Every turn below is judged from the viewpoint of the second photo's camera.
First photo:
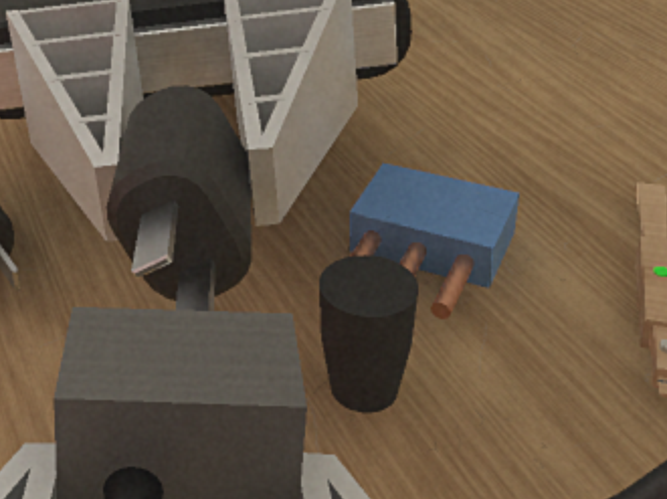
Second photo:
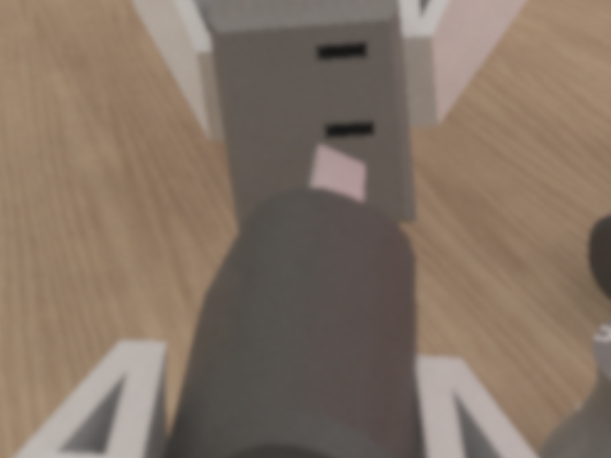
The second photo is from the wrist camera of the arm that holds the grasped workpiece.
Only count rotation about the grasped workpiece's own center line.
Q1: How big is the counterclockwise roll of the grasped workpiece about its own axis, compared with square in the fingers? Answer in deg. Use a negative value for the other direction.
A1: -22.9
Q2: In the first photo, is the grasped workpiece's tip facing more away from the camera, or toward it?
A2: toward
